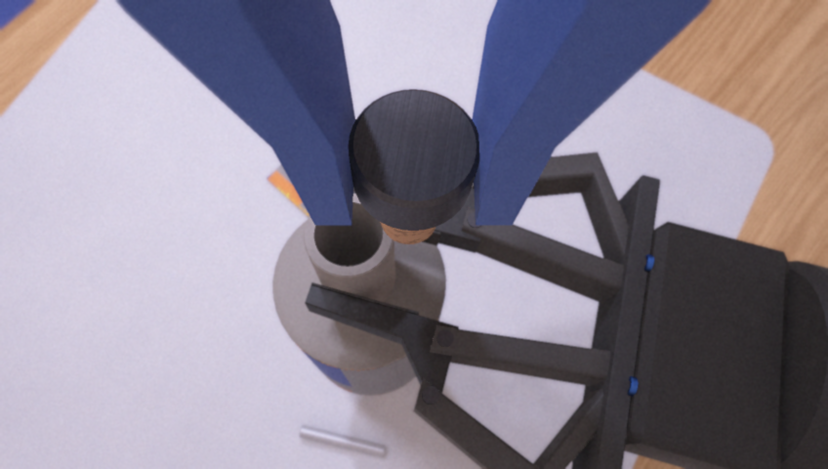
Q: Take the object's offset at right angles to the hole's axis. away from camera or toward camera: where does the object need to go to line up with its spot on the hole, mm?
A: away from camera, 2.1 mm

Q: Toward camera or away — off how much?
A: 2.1 mm toward the camera.

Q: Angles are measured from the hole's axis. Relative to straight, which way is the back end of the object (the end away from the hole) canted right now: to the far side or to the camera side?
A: Camera side

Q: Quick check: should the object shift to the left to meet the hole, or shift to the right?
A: It should shift to the left.

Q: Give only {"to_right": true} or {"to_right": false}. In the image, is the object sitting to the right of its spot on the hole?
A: {"to_right": true}

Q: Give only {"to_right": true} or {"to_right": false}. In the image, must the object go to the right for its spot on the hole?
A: {"to_right": false}
